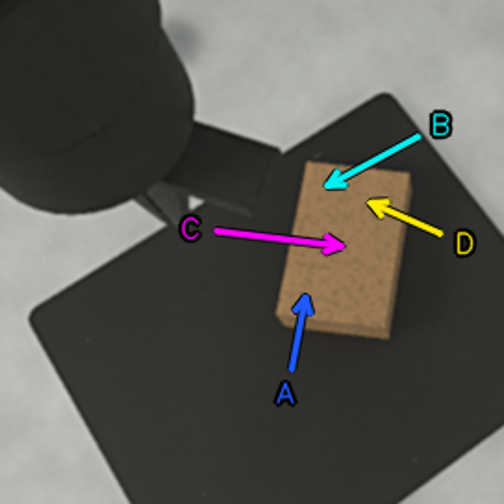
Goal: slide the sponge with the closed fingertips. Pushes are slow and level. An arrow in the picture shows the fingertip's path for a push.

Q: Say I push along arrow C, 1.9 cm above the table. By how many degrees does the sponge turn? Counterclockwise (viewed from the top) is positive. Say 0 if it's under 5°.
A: 0
